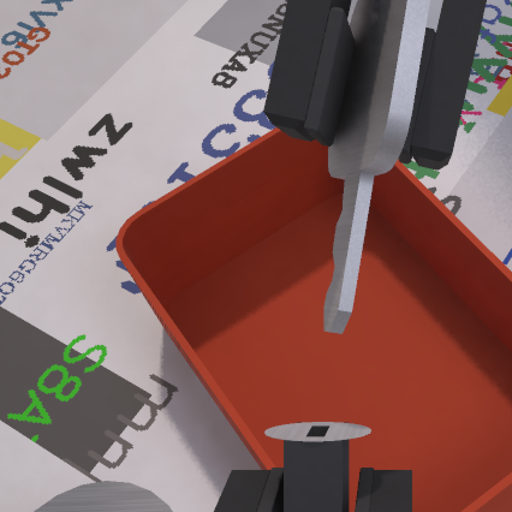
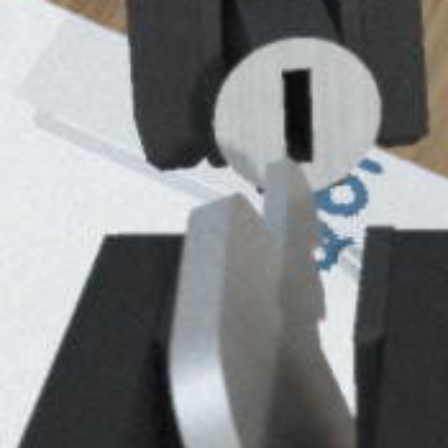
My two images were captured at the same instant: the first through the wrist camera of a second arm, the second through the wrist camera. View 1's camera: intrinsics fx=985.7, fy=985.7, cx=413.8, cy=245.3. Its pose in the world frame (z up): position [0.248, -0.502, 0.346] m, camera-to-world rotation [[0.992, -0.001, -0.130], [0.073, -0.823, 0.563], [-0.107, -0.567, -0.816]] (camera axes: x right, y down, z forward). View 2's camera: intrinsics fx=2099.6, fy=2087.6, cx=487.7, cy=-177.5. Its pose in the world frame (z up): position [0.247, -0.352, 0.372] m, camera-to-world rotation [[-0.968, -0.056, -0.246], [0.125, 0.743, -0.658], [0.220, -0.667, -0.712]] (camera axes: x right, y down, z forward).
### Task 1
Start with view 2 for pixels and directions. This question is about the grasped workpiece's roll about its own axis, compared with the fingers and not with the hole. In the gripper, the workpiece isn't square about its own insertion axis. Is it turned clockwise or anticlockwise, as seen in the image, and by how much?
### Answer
anticlockwise, 19.3°
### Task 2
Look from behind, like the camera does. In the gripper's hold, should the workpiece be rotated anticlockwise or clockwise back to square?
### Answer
It should be rotated clockwise by 19.3 degrees.
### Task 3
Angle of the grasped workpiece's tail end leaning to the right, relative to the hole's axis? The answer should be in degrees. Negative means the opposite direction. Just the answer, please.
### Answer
-9.7
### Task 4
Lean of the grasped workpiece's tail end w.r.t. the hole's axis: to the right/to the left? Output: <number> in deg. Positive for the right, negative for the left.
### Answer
-9.7
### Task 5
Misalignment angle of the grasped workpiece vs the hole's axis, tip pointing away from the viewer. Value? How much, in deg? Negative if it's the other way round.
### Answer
-1.1
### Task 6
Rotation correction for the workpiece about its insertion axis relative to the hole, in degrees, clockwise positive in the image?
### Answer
+19.8
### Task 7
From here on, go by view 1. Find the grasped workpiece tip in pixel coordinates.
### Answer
(333, 332)
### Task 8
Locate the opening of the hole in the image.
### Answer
(318, 431)
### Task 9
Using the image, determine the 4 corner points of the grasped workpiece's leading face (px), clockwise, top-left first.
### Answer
(324, 330), (337, 332), (342, 334), (328, 332)
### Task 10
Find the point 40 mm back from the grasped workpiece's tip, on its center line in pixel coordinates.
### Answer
(381, 37)
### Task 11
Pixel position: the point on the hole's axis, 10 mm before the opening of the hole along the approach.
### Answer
(318, 354)
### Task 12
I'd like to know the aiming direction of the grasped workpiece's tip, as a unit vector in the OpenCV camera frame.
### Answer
[-0.16, 0.98, -0.07]
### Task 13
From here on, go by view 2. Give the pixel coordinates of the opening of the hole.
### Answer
(298, 116)
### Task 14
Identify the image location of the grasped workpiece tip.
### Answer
(297, 185)
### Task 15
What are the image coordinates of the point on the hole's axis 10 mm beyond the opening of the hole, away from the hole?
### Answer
(316, 163)
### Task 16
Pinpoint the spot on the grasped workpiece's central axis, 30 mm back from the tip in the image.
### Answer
(289, 408)
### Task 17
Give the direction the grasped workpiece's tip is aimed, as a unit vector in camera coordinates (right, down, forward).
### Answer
[-0.07, -0.31, 0.95]
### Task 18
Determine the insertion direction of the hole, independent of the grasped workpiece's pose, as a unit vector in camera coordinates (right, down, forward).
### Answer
[-0.23, -0.24, 0.94]
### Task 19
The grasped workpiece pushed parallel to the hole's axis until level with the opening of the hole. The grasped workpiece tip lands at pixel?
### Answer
(275, 122)
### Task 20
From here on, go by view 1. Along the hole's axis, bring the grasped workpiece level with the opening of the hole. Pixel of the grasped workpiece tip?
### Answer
(333, 430)
